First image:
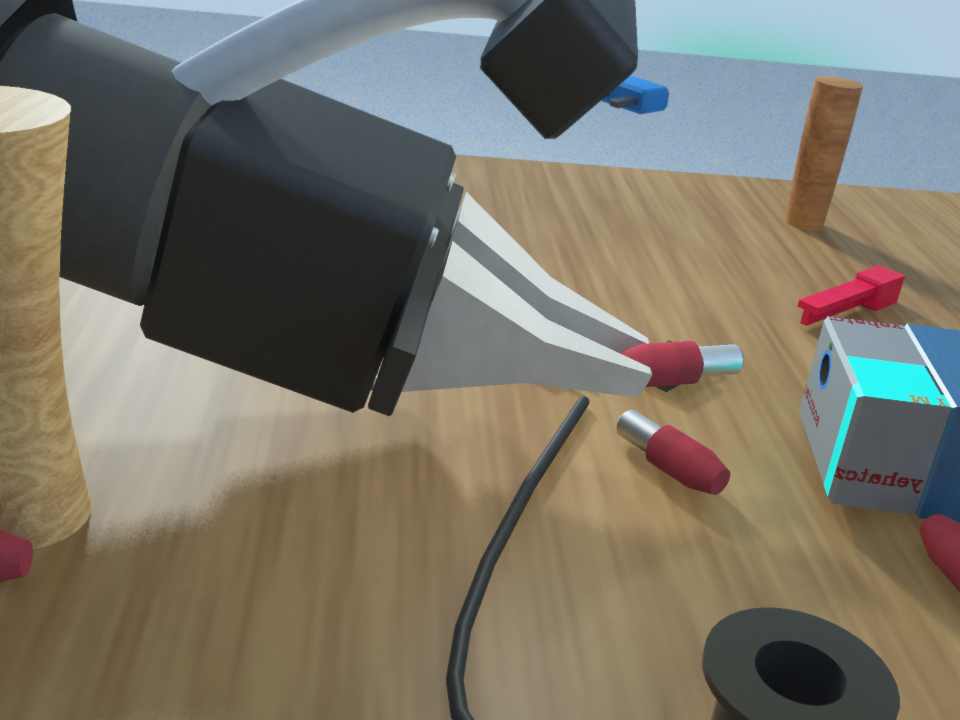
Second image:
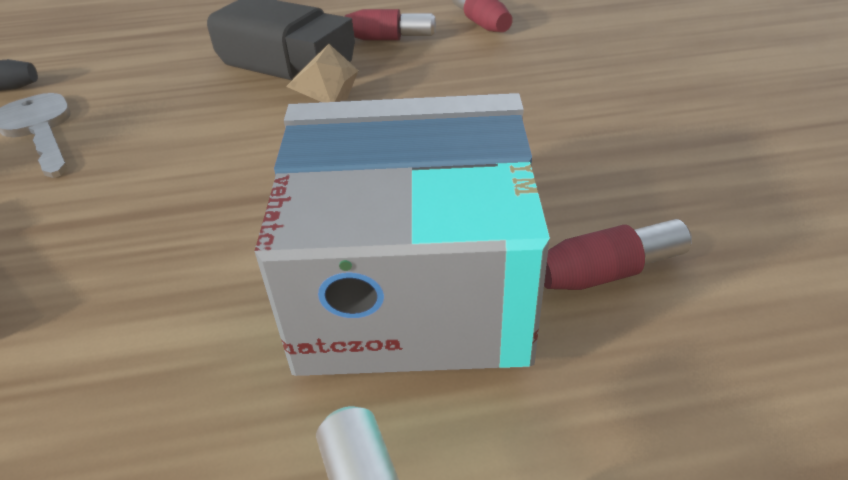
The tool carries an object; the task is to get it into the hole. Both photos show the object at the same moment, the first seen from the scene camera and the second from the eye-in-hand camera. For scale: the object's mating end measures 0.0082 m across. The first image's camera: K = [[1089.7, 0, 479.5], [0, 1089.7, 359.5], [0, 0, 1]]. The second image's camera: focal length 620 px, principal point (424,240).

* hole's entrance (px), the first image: (824,369)
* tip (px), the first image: (738,359)
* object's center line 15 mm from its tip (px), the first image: (689,362)
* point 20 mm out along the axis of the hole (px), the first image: (751,360)
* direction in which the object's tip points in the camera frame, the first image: [0.96, -0.06, 0.27]
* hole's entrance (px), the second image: (351,296)
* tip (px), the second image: (343,420)
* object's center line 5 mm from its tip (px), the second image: (353,451)
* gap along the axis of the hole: 23.6 mm
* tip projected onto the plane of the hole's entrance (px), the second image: (354,295)
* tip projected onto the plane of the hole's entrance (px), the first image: (825,370)

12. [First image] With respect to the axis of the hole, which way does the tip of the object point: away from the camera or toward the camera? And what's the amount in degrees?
18.5° away

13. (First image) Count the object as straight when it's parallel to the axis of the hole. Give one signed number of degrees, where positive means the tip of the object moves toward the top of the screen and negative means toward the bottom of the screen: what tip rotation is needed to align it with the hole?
-10.0

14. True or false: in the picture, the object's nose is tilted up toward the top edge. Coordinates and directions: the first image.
True
